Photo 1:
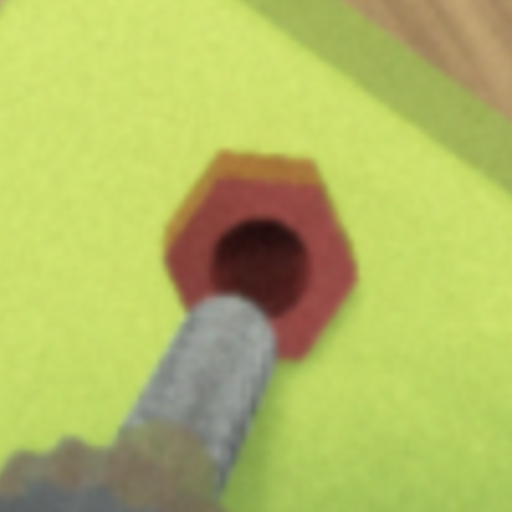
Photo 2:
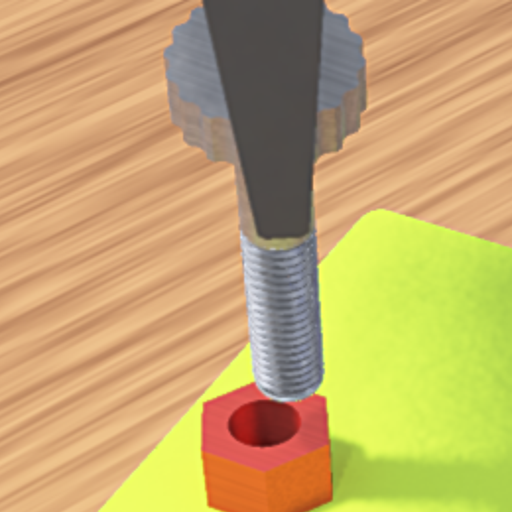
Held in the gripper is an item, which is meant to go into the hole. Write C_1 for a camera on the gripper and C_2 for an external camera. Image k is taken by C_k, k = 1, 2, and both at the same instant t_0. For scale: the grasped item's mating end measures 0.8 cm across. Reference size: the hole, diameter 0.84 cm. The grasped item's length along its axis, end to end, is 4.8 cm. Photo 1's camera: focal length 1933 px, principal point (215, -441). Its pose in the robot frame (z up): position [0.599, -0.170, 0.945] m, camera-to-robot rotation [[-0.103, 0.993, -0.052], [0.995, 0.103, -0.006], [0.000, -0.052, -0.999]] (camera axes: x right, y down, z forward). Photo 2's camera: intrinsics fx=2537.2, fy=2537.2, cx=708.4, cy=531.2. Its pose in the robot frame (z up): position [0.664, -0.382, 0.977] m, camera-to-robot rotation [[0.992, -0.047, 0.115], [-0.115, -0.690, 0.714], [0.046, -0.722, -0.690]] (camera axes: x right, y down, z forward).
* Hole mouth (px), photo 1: (260, 268)
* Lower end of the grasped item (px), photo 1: (227, 346)
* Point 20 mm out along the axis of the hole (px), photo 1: (267, 356)
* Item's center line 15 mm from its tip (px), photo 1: (190, 421)
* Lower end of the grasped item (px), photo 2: (289, 376)
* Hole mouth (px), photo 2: (264, 423)
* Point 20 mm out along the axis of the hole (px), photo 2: (250, 285)
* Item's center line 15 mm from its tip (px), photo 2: (282, 287)
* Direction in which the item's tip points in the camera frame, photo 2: [-0.08, 0.59, 0.80]
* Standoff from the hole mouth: 8.9 mm
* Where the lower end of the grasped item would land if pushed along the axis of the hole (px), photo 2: (294, 436)
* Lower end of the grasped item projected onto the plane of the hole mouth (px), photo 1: (226, 307)
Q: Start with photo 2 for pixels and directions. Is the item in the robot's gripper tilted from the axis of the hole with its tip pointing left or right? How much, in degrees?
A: 0.4° left
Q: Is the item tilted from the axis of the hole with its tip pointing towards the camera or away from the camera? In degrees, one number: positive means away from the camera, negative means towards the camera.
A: 10.4
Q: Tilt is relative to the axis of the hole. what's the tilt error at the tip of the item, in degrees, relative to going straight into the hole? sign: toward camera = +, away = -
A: -10.4°
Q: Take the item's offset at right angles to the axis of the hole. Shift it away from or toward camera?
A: Away
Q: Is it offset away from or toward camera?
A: Toward
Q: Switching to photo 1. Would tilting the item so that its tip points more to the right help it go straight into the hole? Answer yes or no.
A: no
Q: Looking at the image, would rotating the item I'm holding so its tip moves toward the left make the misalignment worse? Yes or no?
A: No
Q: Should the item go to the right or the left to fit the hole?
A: It should go to the right.
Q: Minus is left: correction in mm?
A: 2.9 mm
